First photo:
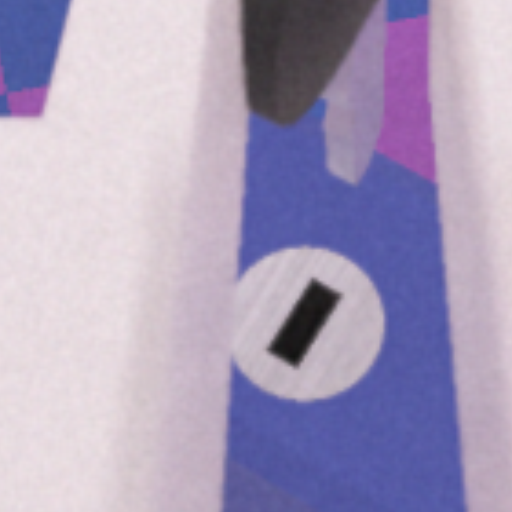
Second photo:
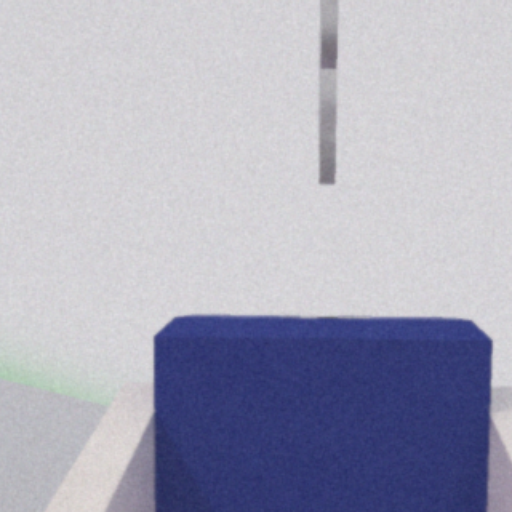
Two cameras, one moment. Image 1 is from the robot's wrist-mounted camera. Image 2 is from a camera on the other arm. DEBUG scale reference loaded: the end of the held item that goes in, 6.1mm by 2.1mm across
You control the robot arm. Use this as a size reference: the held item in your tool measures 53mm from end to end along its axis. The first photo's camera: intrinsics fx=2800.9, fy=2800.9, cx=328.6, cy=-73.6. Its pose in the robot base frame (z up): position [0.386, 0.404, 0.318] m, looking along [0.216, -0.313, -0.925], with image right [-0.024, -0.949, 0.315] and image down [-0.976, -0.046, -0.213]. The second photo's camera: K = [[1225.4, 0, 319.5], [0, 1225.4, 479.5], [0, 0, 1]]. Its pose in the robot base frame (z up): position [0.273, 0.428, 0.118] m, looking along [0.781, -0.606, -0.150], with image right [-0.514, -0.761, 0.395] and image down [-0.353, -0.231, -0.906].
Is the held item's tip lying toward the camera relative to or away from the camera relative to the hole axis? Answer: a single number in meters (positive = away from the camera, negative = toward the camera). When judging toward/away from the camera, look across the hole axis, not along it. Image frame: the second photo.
+0.007
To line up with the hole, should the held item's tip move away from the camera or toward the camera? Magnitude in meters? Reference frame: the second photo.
Toward, 0.007 m
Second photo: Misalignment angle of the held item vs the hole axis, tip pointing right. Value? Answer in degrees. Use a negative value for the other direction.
0.0
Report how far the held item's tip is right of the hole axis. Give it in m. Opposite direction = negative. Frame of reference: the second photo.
0.000
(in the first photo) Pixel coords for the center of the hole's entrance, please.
(304, 323)
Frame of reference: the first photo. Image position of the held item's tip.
(349, 168)
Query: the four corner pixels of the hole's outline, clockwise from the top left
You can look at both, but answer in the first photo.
(311, 276), (343, 295), (297, 369), (265, 351)
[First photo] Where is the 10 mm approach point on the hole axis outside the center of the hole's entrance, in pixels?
(302, 280)
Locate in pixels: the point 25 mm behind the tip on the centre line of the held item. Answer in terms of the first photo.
(349, 27)
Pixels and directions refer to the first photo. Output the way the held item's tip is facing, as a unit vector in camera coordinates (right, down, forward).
[0.01, 0.43, 0.90]
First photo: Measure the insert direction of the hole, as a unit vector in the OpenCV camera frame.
[0.01, 0.43, 0.90]
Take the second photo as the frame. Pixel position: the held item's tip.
(327, 183)
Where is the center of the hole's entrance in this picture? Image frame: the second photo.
(326, 317)
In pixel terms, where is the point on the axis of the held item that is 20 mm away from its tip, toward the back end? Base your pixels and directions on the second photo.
(328, 25)
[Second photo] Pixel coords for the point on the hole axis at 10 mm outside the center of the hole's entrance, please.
(327, 237)
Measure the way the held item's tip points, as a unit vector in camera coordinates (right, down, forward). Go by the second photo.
[-0.01, 0.99, 0.15]
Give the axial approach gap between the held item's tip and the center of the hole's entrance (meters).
0.017 m
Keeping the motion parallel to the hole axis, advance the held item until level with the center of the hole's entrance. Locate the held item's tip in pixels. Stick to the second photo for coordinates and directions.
(325, 316)
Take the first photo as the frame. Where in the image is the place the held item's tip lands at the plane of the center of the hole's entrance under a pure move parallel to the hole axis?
(350, 248)
